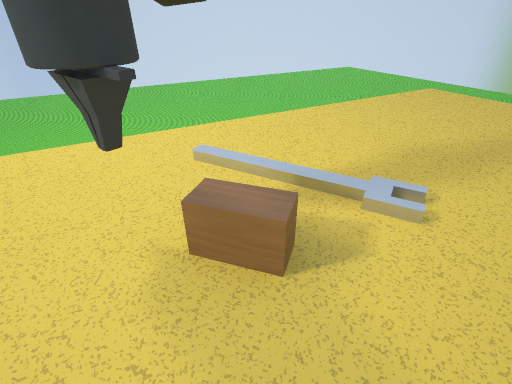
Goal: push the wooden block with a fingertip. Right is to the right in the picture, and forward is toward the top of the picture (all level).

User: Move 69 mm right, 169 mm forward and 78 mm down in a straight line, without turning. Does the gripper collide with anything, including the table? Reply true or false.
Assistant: true
